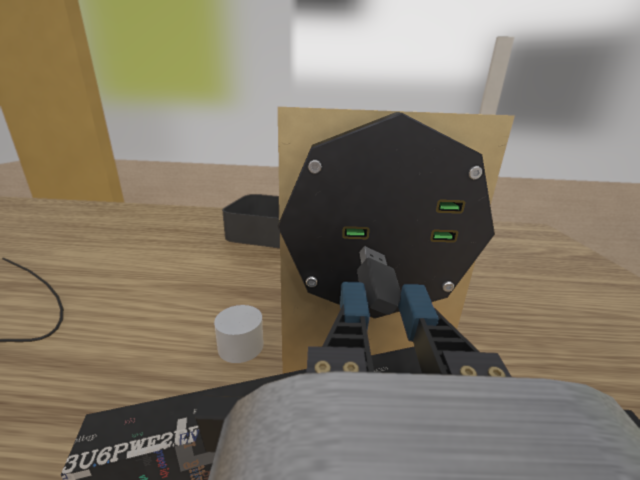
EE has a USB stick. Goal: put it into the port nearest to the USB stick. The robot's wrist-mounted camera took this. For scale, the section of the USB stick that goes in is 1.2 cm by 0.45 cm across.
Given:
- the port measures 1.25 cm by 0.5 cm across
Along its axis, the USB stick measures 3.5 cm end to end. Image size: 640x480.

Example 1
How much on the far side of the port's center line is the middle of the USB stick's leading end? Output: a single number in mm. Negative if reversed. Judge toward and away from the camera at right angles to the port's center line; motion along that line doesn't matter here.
+4
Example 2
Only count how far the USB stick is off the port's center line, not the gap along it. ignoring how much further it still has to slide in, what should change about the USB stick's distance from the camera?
make it closer
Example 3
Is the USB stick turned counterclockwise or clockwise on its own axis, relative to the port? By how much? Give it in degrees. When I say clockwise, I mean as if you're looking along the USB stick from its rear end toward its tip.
26° clockwise
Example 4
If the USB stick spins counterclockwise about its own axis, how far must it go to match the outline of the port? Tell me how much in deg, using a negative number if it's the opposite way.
+26
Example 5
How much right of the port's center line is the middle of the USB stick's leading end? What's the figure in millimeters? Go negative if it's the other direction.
+5
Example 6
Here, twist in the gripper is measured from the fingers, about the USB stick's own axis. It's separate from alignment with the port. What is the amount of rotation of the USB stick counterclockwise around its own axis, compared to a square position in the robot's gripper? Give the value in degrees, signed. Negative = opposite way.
-26
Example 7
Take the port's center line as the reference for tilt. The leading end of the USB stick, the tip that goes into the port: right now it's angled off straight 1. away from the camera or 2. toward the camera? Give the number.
2
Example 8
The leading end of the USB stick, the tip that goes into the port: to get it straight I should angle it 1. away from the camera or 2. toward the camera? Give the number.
1
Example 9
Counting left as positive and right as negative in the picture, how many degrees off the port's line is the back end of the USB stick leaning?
3°
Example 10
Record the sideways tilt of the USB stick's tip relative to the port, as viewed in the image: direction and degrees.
Right, 3°
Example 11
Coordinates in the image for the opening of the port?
(355, 232)
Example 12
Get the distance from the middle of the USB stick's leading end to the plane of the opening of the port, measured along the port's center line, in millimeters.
21
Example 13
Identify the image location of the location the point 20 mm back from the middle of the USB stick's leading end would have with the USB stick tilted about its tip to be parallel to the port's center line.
(378, 274)
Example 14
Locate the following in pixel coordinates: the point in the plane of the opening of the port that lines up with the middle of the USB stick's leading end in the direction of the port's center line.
(366, 236)
